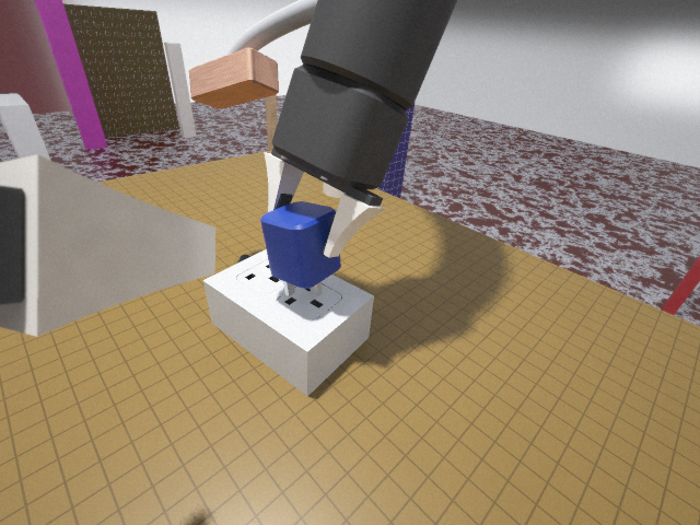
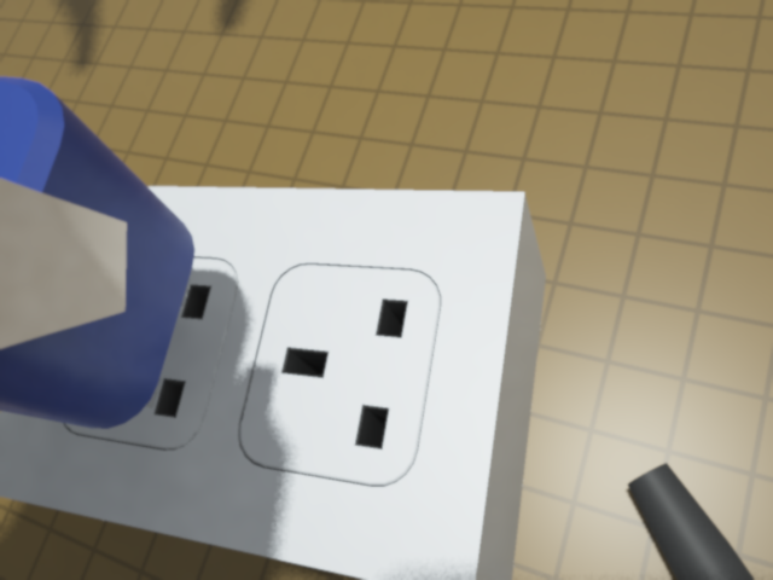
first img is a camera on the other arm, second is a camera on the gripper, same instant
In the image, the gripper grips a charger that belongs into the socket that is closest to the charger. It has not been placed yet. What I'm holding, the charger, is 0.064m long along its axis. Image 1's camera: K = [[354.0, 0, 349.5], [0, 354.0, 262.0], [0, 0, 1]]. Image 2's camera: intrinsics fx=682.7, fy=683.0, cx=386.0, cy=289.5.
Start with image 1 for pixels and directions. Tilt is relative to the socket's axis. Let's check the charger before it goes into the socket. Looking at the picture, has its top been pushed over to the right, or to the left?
Left
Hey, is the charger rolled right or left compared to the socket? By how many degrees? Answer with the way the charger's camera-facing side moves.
1 degree left
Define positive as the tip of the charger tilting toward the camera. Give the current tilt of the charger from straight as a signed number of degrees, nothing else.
6
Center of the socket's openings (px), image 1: (309, 299)
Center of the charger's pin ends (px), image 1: (309, 291)
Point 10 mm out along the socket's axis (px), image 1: (309, 289)
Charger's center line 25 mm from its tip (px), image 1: (305, 262)
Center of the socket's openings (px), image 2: (148, 344)
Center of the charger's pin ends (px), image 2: (125, 334)
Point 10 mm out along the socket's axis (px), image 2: (119, 331)
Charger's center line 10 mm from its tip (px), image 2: (100, 321)
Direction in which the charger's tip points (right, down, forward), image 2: [0.15, 0.33, 0.93]
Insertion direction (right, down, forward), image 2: [0.30, 0.34, 0.89]
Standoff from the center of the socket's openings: 0.0081 m
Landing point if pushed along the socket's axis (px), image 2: (148, 344)
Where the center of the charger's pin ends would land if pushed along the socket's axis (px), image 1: (309, 299)
